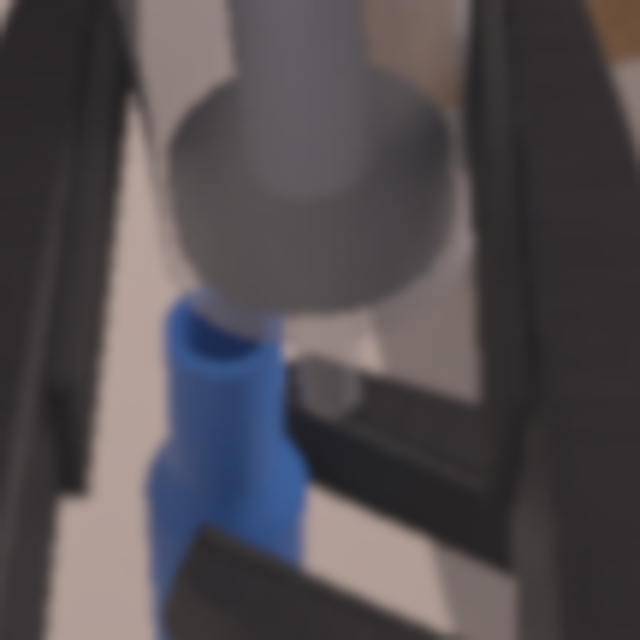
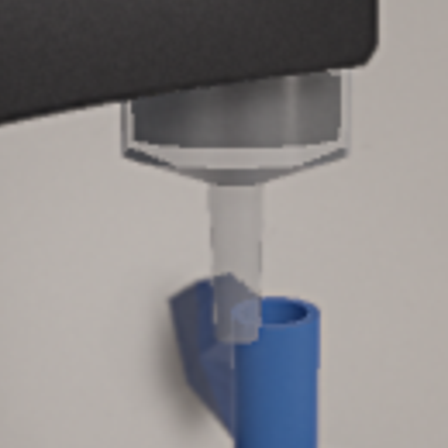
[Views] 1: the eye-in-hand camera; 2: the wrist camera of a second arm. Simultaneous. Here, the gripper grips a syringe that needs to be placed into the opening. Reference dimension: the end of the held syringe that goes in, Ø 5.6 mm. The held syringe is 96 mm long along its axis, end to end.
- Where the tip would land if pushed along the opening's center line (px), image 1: [331, 405]
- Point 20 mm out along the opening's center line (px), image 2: [275, 135]
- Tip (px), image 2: [237, 337]
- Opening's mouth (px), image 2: [275, 312]
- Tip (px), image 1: [331, 394]
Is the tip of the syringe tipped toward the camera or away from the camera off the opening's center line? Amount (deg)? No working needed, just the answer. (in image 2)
6 degrees toward
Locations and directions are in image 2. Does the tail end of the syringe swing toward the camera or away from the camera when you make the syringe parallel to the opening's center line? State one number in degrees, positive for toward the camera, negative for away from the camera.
+6
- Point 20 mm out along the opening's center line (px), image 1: [222, 160]
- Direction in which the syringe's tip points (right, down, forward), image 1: [0.06, 0.80, 0.60]
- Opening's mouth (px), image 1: [223, 328]
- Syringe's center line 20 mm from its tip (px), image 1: [314, 218]
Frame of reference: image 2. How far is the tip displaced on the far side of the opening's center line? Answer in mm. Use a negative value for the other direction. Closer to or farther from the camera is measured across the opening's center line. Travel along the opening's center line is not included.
-10.9
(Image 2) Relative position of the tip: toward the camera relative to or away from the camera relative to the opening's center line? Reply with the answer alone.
Toward
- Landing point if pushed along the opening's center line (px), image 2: [237, 350]
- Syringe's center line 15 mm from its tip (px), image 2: [236, 191]
